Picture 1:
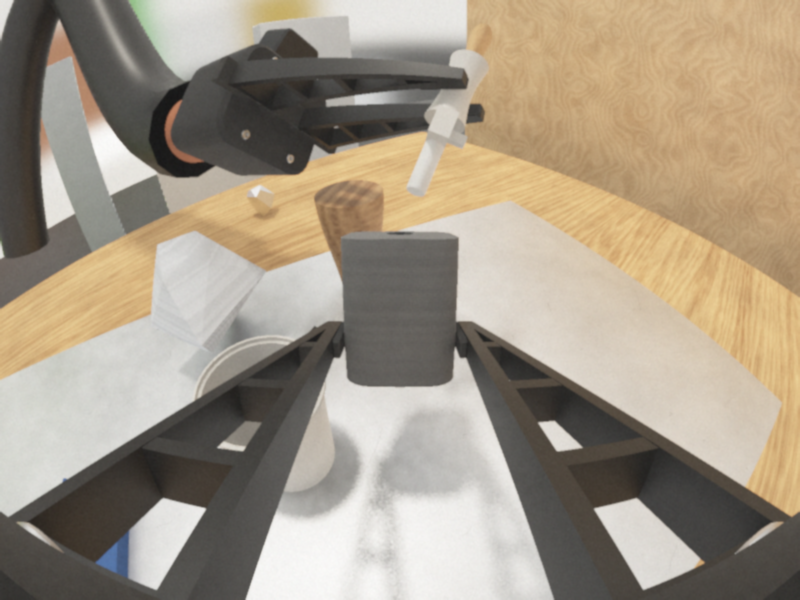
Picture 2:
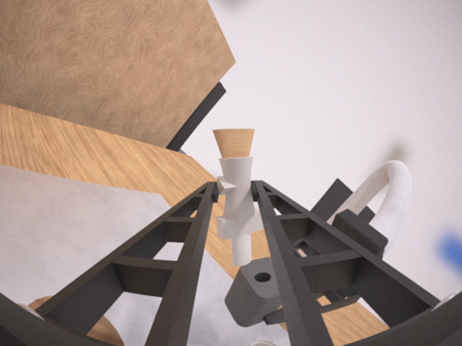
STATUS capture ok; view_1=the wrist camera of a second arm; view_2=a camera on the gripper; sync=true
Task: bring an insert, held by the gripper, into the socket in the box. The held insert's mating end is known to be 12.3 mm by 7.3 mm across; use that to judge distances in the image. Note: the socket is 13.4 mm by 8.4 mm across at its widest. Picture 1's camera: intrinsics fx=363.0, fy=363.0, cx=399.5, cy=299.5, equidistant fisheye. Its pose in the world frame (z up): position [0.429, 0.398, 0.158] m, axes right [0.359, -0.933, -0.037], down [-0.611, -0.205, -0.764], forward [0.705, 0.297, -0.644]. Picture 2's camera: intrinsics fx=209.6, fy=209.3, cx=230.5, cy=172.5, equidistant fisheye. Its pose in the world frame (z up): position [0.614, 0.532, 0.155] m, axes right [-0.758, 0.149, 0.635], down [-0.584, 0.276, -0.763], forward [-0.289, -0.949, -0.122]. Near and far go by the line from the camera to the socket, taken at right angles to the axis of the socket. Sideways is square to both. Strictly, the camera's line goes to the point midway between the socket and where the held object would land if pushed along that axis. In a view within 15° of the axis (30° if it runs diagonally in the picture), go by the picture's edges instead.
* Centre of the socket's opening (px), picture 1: [400, 233]
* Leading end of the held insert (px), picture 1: [415, 191]
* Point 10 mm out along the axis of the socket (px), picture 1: [400, 201]
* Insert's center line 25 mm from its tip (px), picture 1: [439, 133]
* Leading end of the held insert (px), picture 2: [242, 262]
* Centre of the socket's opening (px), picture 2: [263, 277]
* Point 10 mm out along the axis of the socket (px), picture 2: [268, 267]
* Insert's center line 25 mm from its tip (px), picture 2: [240, 223]
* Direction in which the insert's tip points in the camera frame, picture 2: [0.06, 0.99, 0.12]
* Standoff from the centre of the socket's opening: 14.1 mm
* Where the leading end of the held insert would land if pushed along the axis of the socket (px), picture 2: [235, 276]
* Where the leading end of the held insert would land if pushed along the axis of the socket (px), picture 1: [415, 230]
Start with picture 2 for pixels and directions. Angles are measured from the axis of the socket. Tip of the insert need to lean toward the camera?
No
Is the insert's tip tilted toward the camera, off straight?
Yes.
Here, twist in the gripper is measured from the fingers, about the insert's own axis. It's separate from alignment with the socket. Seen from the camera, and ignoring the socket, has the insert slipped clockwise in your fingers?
No
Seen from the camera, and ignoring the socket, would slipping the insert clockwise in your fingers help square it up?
Yes
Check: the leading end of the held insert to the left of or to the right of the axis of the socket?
Left
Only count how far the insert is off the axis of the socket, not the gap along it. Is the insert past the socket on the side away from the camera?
No
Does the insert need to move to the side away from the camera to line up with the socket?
Yes
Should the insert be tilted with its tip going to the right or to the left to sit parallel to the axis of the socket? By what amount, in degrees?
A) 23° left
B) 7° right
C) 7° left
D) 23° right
A
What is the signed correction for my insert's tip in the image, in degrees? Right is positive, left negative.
-23°
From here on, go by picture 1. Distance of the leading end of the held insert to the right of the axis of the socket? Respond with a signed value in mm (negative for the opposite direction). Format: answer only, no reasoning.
5.1
